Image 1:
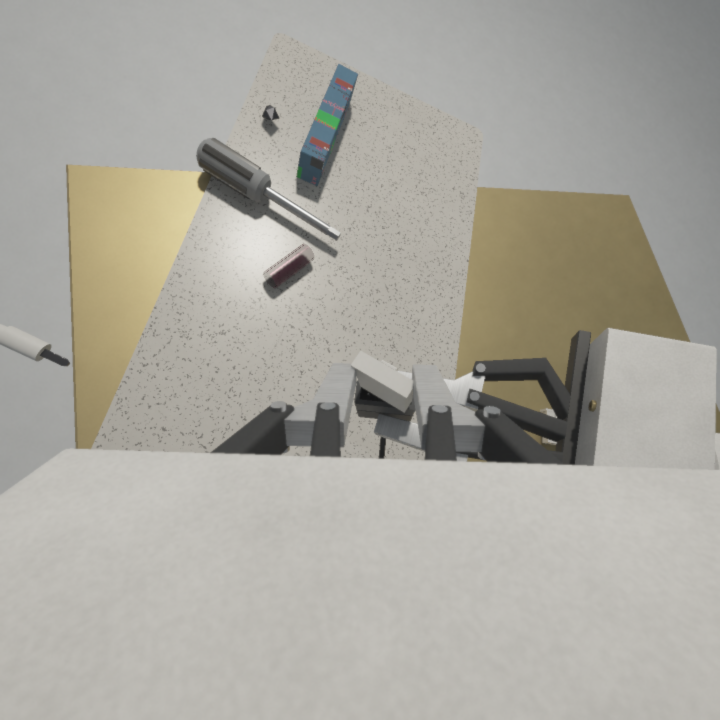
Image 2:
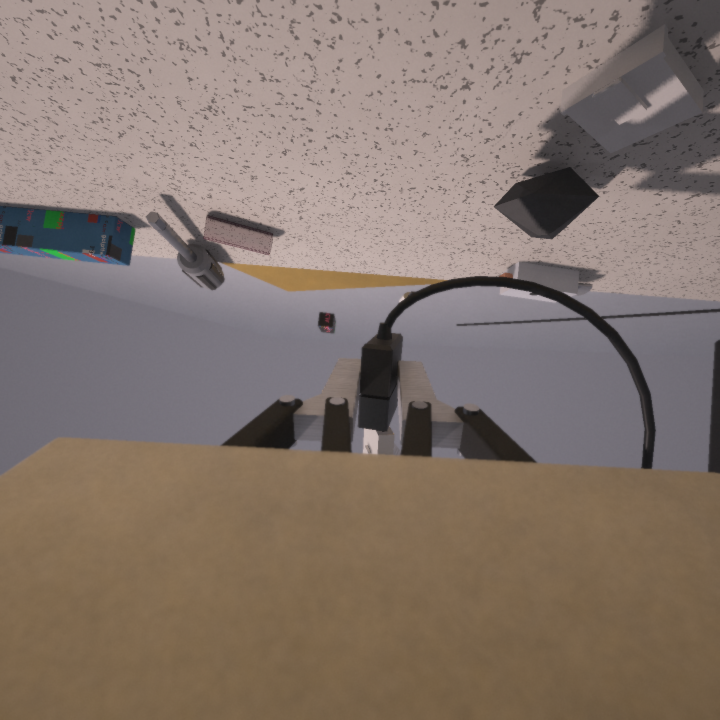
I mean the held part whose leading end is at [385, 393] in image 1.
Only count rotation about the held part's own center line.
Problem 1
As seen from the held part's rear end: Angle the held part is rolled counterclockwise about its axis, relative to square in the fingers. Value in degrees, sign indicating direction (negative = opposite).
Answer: -31
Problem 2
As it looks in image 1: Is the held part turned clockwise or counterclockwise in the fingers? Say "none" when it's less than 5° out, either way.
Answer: clockwise
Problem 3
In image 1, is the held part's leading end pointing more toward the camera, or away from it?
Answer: away
